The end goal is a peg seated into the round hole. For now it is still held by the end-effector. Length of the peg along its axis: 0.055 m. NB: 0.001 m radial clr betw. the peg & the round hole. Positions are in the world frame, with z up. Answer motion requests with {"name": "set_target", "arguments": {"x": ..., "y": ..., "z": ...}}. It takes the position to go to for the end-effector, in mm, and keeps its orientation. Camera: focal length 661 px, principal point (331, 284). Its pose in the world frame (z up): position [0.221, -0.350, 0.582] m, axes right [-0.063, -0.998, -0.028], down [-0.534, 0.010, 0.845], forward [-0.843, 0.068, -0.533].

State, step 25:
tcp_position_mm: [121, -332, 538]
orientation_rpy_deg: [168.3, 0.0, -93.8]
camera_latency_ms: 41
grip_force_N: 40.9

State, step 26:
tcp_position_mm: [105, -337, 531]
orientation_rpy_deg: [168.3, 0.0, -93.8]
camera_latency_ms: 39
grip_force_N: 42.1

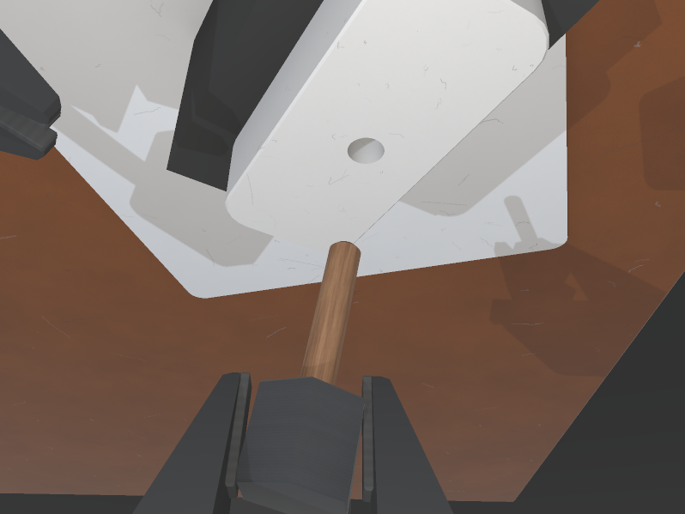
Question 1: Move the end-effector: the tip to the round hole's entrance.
{"name": "set_target", "arguments": {"x": 105, "y": -341, "z": 502}}
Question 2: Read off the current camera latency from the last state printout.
39 ms
